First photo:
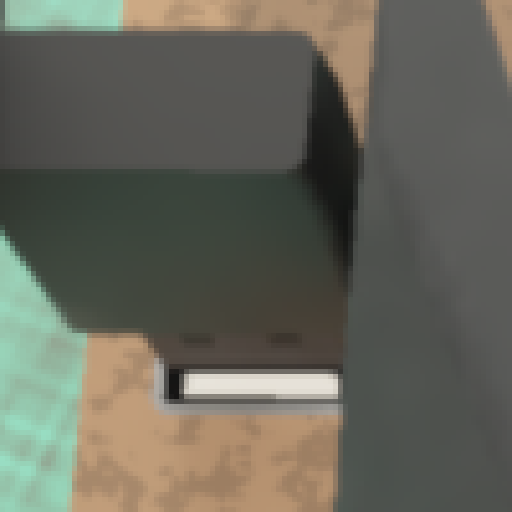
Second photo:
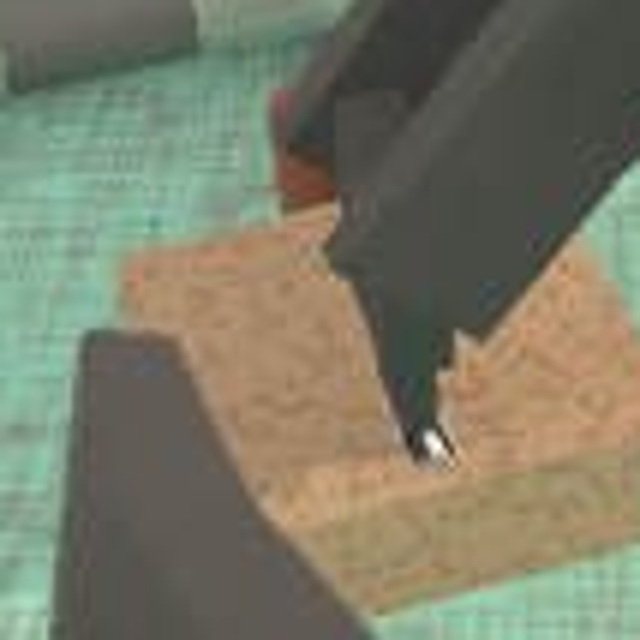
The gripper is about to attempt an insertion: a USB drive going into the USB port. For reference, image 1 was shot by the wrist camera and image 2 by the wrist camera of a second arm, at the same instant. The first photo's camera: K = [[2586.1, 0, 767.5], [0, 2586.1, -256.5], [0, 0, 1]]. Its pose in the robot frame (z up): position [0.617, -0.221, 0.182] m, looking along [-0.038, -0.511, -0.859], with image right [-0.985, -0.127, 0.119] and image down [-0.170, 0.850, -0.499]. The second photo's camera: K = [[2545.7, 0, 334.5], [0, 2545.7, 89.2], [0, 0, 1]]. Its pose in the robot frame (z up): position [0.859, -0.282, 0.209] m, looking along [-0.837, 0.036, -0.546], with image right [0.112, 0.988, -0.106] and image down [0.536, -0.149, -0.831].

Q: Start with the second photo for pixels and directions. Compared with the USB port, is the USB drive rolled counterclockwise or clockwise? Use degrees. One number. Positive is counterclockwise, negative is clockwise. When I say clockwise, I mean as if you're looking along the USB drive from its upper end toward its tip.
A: -2
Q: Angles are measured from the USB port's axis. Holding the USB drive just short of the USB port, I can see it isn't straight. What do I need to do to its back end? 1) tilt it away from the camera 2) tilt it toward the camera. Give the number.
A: 1
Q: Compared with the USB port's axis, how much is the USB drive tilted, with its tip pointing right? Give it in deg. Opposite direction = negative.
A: -1
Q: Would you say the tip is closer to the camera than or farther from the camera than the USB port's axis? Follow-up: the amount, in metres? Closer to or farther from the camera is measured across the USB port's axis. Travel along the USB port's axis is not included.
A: Closer, 0.0002 m
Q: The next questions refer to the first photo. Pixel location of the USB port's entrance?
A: (262, 367)
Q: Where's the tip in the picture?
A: (260, 332)
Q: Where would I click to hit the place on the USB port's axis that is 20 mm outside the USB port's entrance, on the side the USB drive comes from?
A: (245, 265)
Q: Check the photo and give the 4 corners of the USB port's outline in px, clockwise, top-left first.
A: (168, 330), (361, 332), (357, 404), (161, 403)
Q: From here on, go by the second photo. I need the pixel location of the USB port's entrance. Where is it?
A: (420, 426)
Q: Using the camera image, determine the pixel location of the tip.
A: (408, 400)
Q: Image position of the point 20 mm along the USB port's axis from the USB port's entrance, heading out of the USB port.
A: (404, 288)
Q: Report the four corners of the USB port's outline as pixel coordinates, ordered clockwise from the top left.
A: (385, 398), (424, 388), (455, 453), (415, 464)
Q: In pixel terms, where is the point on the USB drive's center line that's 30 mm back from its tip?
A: (392, 203)
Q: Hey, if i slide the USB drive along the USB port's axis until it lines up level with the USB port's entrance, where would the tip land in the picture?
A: (412, 428)
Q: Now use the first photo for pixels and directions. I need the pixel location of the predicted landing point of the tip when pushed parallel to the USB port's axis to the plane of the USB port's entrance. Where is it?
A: (263, 352)
